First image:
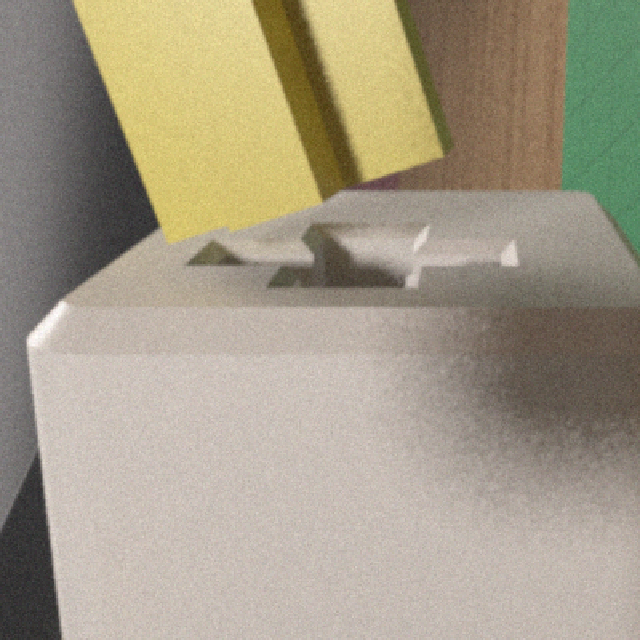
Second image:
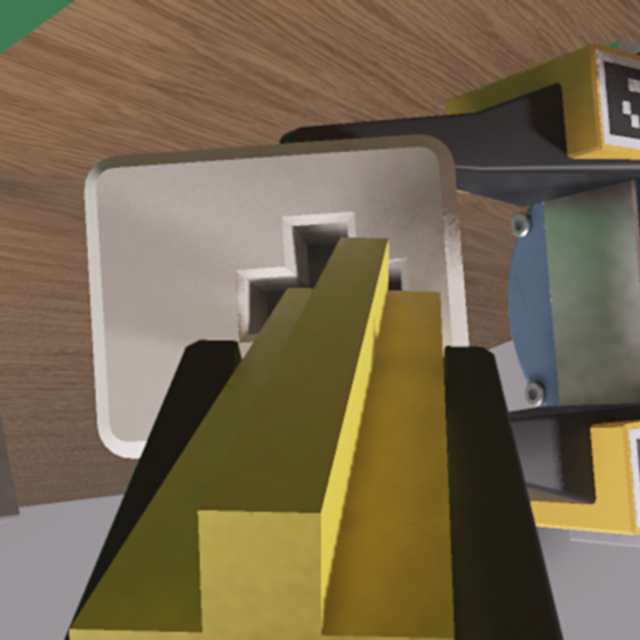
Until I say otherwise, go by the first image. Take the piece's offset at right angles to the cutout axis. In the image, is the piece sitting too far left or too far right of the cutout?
Left
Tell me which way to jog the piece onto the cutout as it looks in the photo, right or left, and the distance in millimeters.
Right, 2.8 millimeters
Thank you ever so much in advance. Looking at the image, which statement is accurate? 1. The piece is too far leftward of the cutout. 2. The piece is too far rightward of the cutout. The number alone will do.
1
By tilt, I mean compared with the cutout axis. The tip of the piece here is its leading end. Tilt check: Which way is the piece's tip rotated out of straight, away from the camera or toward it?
The tip is rotated 5° toward the camera.
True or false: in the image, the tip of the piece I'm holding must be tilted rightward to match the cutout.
False
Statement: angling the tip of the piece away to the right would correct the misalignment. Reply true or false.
false
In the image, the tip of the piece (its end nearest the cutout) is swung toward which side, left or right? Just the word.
right
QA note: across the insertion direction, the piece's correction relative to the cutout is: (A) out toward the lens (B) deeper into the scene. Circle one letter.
B
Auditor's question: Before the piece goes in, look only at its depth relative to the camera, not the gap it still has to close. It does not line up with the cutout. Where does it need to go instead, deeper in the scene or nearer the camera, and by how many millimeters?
Deeper in the scene, 4.8 mm
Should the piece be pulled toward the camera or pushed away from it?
pushed
